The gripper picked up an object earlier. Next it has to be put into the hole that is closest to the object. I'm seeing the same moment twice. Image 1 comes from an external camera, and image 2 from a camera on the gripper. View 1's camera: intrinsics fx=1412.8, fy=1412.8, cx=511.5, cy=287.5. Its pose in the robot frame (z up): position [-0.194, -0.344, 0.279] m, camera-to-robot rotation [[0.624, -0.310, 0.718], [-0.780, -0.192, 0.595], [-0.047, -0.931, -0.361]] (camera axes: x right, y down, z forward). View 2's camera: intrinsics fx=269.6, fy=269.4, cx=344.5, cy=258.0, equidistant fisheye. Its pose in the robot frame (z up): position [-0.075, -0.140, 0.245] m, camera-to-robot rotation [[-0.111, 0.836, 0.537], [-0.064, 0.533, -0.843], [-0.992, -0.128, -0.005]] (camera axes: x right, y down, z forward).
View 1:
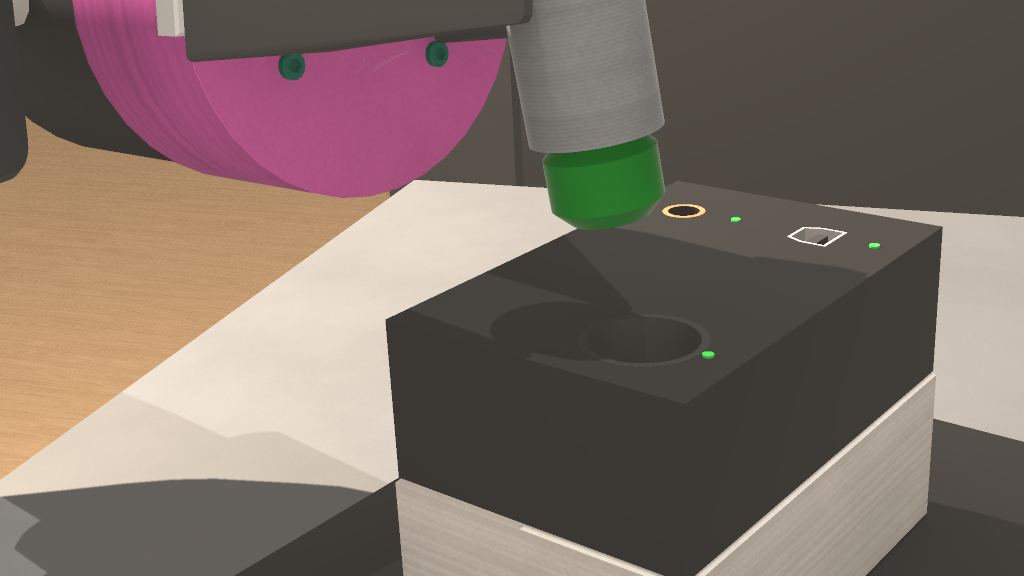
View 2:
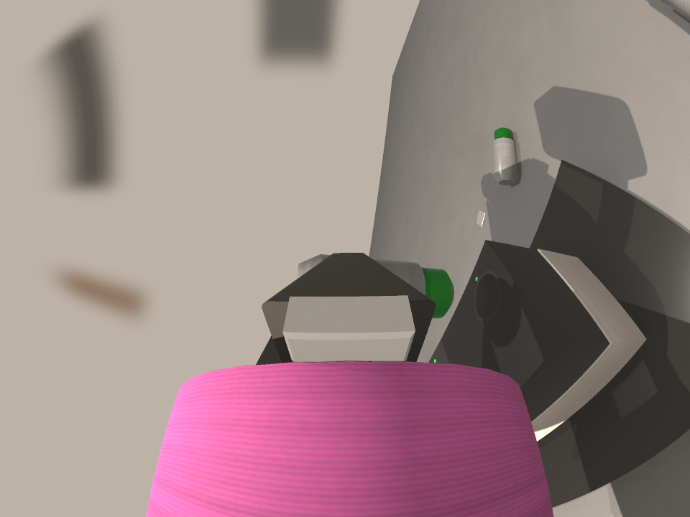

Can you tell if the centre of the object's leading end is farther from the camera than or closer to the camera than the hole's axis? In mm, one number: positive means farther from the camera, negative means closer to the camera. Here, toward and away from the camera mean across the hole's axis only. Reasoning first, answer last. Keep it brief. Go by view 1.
View 1: tip at (611, 216), hole at (643, 339)
View 2: tip at (445, 293), hole at (486, 296)
Let g be the gap along the axis, d the offset away from view 1's camera, and s the offset to the right in view 1
s ≈ -5.0 mm
In view 1 it looks 20.0 mm out along the axis: 0.92 g + 0.4 d = 20.0
In view 2 it looks 0.7 mm across the axis (down is positive): 1.0 d - 0.04 s = 0.7
Solving: g = 21.5 mm, d = 0.5 mm
=> 0.5

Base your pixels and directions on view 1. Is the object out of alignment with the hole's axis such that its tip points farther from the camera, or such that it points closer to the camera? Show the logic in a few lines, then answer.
If it were straight, the object would be seen about 72° from end-on
It's seen about 75° from end-on
Its back end leans 75 - 72 = 3° farther from the camera, so its tip points closer to the camera
=> closer

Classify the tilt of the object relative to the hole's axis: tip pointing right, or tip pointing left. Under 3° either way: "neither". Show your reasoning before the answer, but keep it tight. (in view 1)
Tip at (611, 216)
30 mm back along its center line: (579, 34)
If it were straight, that would be at (606, 33)
The difference has a component of 28.1 px left
At about 6.43 px/mm, that's 28.1 / 6.43 = 4.4 mm
Its back end leans asin(4.4 / 30) = 8° that way, so its tip points right
=> right
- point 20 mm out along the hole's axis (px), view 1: (642, 226)
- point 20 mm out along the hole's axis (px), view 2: (444, 292)
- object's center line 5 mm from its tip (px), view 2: (433, 293)
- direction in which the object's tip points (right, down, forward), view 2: [0.98, 0.08, 0.15]
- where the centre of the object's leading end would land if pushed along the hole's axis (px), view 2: (492, 298)
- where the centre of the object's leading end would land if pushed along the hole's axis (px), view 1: (613, 338)

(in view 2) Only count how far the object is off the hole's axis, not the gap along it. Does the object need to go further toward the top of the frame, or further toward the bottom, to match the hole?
Further toward the top
